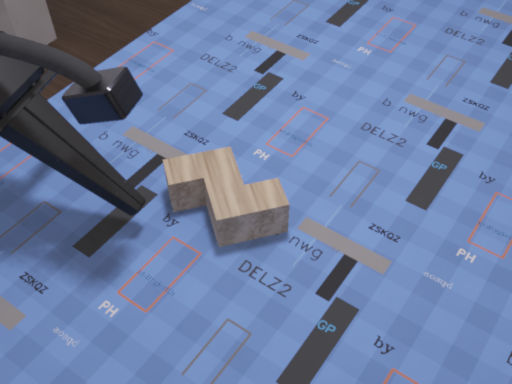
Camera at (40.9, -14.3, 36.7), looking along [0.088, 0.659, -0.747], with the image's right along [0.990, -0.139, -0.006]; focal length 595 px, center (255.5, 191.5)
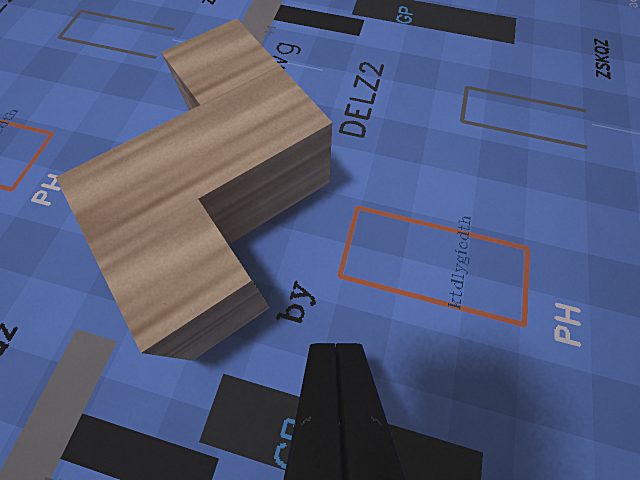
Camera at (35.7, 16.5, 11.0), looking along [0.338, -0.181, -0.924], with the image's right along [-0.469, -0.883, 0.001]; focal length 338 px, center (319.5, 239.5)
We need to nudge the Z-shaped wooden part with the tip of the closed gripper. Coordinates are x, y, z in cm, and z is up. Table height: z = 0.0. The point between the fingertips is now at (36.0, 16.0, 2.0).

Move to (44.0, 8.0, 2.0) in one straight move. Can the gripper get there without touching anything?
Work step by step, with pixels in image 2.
Path of the gripper's tip: (335, 358) to (417, 53)
Height above the table: 2.0 cm to 2.0 cm
Nothing is in the way.
Answer: Yes
